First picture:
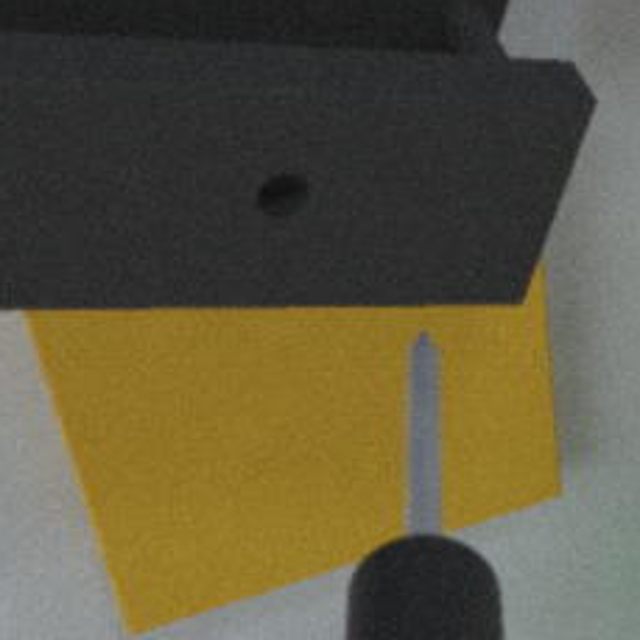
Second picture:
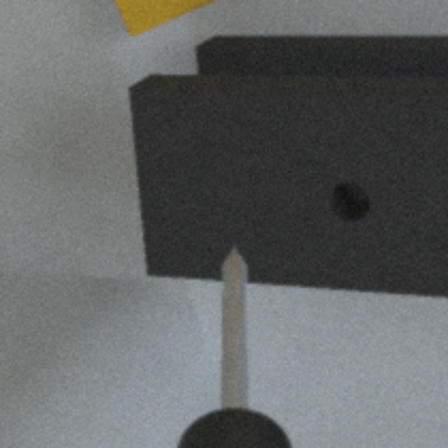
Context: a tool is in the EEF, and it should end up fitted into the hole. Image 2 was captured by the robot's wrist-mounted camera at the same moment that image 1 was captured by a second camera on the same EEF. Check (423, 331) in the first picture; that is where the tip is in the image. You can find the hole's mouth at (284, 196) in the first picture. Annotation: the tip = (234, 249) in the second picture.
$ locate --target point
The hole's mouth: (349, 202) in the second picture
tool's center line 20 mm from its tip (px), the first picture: (423, 466)
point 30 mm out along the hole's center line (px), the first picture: (370, 432)
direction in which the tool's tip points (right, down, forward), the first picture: [0.00, -0.32, 0.95]
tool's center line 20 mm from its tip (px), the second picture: (234, 354)
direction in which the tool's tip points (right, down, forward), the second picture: [0.00, -0.32, 0.95]
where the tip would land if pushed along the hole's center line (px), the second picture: (285, 196)
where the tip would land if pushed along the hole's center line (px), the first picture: (367, 200)
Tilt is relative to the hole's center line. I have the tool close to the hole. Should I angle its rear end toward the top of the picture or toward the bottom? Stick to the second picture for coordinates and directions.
Top
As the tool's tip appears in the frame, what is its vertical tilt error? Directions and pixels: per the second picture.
Tip tilted up
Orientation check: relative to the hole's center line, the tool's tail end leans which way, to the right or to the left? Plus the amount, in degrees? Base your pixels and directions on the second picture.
21 degrees right
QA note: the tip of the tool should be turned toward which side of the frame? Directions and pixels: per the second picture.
Right
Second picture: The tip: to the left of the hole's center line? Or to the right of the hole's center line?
left
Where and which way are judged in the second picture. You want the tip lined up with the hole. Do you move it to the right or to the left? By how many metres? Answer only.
0.008 m right
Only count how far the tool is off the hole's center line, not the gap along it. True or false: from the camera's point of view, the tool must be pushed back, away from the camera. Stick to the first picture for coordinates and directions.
False
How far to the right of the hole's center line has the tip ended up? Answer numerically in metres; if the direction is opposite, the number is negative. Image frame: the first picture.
0.007
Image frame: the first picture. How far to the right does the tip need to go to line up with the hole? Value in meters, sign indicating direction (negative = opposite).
-0.007
